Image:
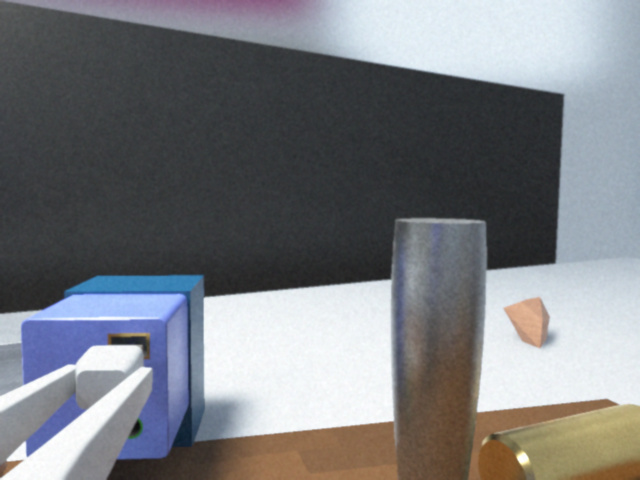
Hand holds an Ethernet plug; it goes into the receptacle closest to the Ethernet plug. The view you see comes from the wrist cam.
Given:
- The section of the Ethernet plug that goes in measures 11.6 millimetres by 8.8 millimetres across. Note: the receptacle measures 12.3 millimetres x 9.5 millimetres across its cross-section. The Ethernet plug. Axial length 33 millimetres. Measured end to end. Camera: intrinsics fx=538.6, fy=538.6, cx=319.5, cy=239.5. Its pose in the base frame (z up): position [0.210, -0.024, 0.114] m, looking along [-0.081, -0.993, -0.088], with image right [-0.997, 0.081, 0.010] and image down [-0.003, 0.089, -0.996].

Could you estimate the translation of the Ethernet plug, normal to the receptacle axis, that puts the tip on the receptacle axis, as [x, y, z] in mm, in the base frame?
[0.2, 0.0, 0.9]
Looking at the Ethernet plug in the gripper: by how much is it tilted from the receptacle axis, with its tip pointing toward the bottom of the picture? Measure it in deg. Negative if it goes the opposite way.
0
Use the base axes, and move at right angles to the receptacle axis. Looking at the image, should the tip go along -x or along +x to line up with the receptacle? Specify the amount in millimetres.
+x, 0.2 mm
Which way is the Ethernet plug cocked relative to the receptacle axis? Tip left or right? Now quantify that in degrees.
Left, 4°
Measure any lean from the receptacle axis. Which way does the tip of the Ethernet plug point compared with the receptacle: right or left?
Left
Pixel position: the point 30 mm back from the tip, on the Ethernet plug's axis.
(104, 385)
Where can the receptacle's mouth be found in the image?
(128, 346)
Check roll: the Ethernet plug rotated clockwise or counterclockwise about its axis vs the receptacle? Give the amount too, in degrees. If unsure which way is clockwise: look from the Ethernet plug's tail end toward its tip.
Clockwise, 2°
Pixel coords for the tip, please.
(124, 354)
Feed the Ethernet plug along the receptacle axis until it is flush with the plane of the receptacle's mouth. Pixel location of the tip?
(129, 349)
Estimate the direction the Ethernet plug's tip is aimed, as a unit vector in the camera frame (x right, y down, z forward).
[-0.16, -0.09, 0.98]
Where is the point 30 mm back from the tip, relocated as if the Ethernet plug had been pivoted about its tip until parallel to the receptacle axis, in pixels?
(95, 385)
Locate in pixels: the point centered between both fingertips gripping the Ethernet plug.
(111, 376)
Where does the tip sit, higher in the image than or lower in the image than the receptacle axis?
Lower
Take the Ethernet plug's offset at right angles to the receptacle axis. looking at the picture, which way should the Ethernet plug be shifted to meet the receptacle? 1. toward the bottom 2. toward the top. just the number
2
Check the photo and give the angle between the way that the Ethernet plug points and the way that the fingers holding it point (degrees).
8°
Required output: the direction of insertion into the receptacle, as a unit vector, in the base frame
[0.00, -1.00, 0.00]
